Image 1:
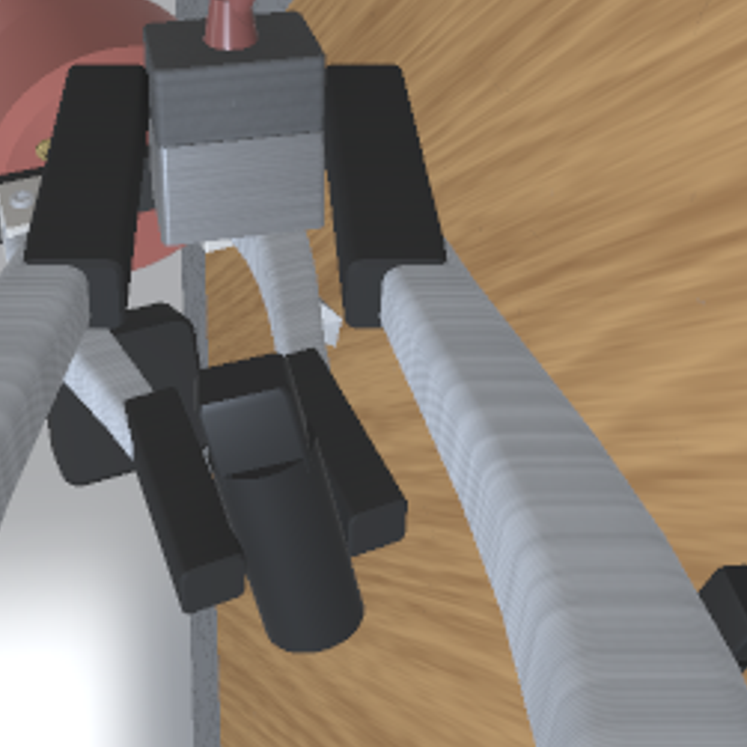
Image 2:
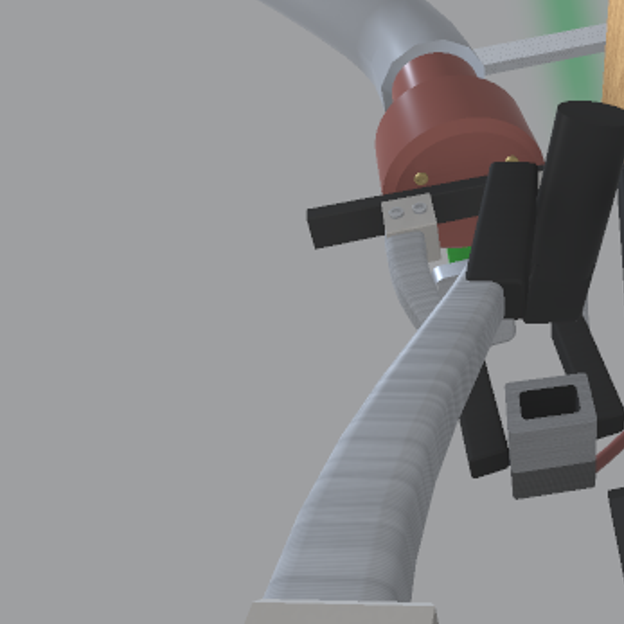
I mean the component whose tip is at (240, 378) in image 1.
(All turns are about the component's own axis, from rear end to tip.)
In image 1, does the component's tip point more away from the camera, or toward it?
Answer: toward
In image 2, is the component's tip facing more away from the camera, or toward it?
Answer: away
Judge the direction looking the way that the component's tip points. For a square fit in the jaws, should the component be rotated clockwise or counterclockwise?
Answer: clockwise
